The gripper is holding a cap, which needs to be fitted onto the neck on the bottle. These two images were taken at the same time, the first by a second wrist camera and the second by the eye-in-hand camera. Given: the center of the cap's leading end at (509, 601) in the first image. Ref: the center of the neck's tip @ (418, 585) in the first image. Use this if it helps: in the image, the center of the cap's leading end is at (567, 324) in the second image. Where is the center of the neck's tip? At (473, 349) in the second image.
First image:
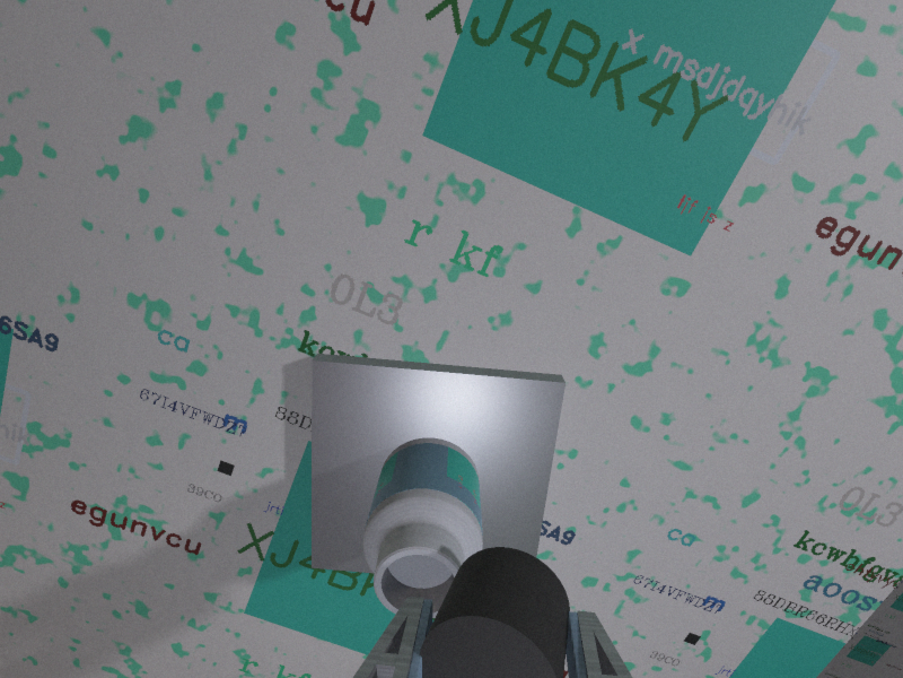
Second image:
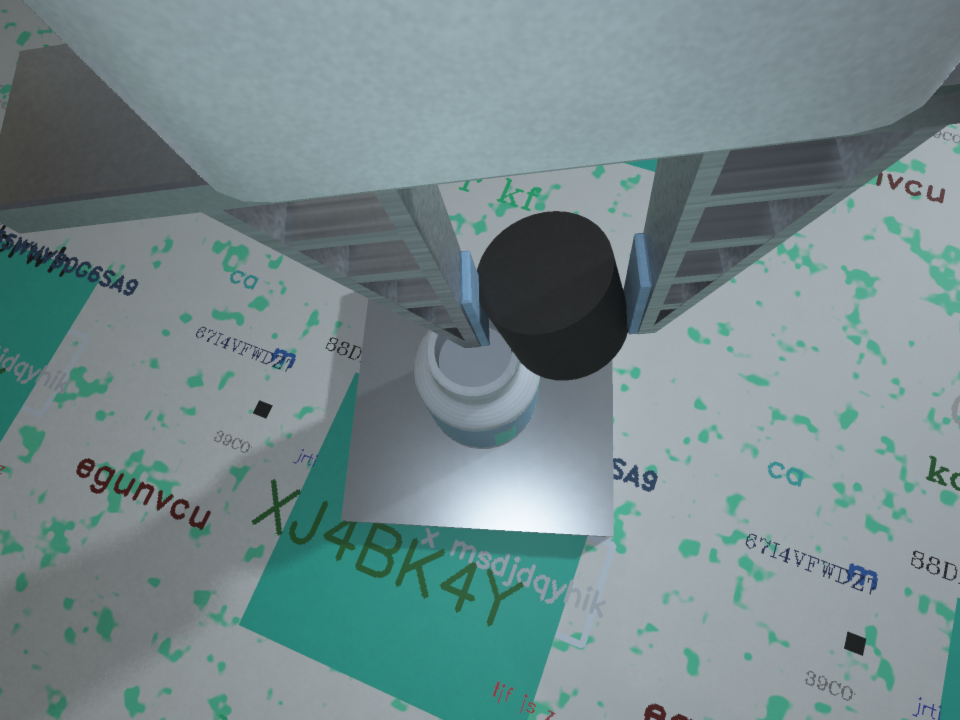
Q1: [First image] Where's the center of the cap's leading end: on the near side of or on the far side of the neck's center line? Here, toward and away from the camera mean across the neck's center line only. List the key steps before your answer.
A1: The first image: leading end at (509, 601), neck at (418, 585)
The second image: leading end at (567, 324), neck at (473, 349)
Let g be the gap along the axis, d the offset away from the first image's camera, and s the offset to the right in the first image
s ≈ 23.8 mm
In the first image it looks 1.3 mm out along the axis: 0.69 g + 0.72 d - 0.08 s = 1.3
In the second image it looks 1.1 mm out along the axis: 0.32 g - 0.93 d - 0.16 s = 1.1
Solving: g = 7.5 mm, d = -2.7 mm
Final answer: Near side

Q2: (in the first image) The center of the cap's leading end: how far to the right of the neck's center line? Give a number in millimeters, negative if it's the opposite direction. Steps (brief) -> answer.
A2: Leading end at (509, 601), neck at (418, 585)
Gap along the axis ≈ 7.5 mm
Pushed straight on, it lands at (507, 578)
Its miss has a component of 88.9 px right
Scale that way ≈ 3.74 px/mm
Offset = 88.9 / 3.74 = 23.8 mm
Final answer: 23.8

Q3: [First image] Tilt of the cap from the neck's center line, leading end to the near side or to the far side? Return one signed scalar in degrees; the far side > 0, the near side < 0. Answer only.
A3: 8

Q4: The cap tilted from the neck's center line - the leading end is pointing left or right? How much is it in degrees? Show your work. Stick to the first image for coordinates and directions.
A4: Leading end at (509, 601)
20 mm back along its center line: (492, 661)
If it were straight, that would be at (518, 675)
The difference has a component of 26.0 px left
At about 4.69 px/mm, that's 26.0 / 4.69 = 5.5 mm
Its rear end leans asin(5.5 / 20) = 16° that way, so its leading end points right
Final answer: Right, 16°
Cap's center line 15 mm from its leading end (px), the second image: (553, 294)
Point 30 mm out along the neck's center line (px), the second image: (463, 304)
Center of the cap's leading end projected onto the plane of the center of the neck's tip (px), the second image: (565, 335)

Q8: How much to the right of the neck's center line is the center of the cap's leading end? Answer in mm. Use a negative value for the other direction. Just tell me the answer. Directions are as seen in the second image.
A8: 23.5

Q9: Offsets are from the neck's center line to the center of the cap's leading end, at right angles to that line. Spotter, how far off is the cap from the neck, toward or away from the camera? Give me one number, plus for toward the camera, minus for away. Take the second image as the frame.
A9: -4.3 mm
